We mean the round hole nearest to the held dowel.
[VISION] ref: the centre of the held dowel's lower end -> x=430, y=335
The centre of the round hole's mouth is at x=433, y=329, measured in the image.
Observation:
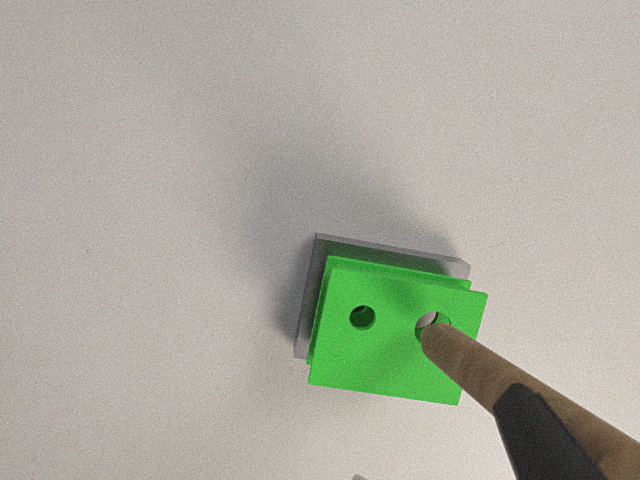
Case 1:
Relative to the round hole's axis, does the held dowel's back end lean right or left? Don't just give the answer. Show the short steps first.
Tip at x=430, y=335
50 mm back along its center line: x=508, y=392
If it were straight, that would be at x=490, y=415
The difference has a component of 17.2 px right
At about 3.82 px/mm, that's 17.2 / 3.82 = 4.5 mm
Its back end leans asin(4.5 / 50) = 5° that way, so its tip points left
Final answer: Right
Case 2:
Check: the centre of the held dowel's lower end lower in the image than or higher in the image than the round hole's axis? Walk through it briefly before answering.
Tip at x=430, y=335, round hole at x=433, y=329
Gap along the axis ≈ 7.3 mm
Pushed straight in, it lands at x=425, y=327
Its miss has a component of 2.2 px up in the image
Scale that way ≈ 2.52 px/mm
Offset = 2.2 / 2.52 = 0.9 mm
Final answer: Higher
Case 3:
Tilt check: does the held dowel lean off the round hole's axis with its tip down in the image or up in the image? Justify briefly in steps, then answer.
Tip at x=430, y=335
50 mm back along its center line: x=508, y=392
If it were straight, that would be at x=490, y=415
The difference has a component of 20.4 px up in the image
At about 3.57 px/mm, that's 20.4 / 3.57 = 5.7 mm
Its back end leans asin(5.7 / 50) = 7° that way, so its tip points down in the image
Final answer: Down
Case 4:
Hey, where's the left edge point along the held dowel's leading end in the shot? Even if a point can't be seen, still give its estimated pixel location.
x=420, y=336
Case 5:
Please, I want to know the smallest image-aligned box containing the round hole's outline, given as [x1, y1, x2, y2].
[414, 311, 451, 347]
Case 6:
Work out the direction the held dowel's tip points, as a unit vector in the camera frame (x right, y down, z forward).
[-0.16, -0.09, 0.98]
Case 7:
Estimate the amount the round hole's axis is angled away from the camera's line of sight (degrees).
29°
